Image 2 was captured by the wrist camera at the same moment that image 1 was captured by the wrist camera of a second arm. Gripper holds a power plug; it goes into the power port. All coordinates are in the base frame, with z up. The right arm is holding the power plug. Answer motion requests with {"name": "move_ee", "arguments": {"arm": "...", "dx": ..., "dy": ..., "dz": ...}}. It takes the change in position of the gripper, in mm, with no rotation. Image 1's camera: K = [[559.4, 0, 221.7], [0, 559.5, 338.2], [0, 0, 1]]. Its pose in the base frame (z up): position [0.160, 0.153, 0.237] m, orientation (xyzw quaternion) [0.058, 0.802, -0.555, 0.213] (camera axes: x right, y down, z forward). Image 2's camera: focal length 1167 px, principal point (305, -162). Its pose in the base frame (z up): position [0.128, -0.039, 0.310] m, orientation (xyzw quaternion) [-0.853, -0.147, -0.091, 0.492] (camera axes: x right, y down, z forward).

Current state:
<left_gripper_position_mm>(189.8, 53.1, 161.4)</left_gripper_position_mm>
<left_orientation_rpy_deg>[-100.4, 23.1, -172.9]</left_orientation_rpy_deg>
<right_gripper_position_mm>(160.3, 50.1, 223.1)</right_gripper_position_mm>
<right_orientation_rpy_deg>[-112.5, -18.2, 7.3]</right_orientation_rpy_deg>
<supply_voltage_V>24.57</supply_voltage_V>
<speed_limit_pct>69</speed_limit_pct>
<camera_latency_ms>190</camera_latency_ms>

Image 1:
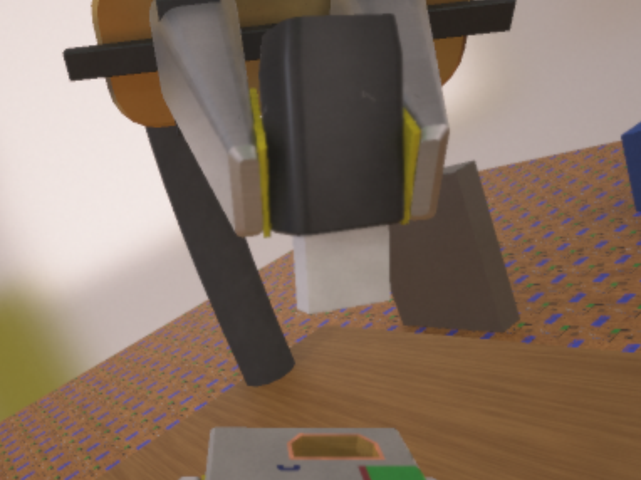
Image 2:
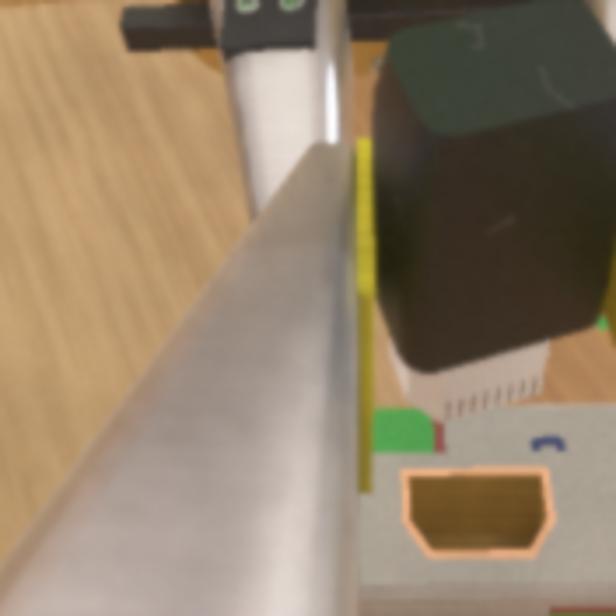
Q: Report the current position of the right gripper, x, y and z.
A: (160.3, 50.1, 223.1)

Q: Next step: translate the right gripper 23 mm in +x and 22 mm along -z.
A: {"name": "move_ee", "arguments": {"arm": "right", "dx": 23.0, "dy": 0.0, "dz": -22.0}}

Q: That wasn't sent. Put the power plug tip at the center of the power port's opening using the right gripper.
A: {"name": "move_ee", "arguments": {"arm": "right", "dx": 11.4, "dy": 3.0, "dz": -27.8}}
